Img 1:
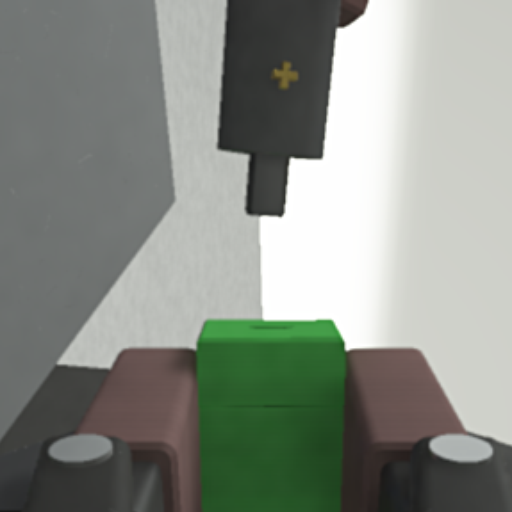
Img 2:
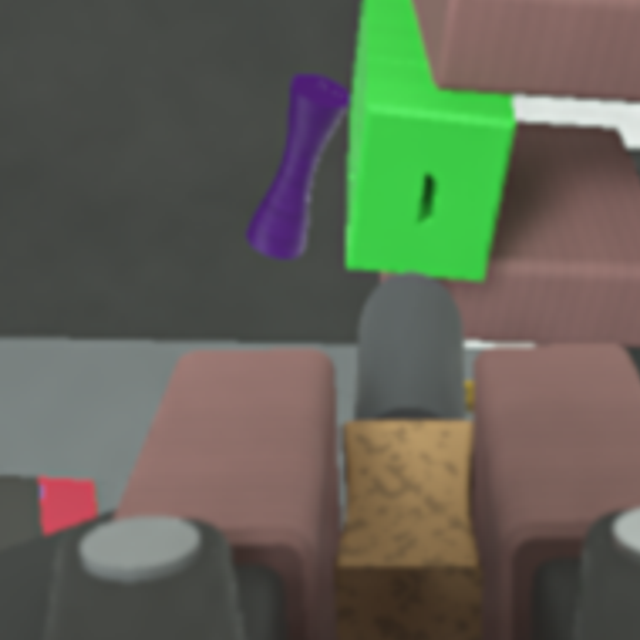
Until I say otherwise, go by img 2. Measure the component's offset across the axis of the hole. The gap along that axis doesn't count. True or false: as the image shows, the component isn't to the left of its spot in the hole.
False
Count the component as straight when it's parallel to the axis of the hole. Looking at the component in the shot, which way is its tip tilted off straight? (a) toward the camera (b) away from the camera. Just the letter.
b
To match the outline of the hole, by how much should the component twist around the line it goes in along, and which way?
Clockwise, 8.1°.
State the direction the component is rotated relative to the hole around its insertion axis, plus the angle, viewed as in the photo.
counterclockwise, 8.1°
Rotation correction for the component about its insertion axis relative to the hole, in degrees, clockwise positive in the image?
+8.1
